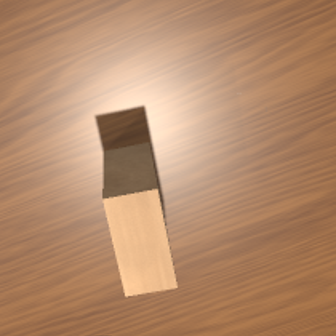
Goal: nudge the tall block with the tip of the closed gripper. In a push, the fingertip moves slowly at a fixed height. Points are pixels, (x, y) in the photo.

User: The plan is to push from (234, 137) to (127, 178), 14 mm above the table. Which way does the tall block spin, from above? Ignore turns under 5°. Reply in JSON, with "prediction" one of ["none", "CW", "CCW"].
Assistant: {"prediction": "CCW"}
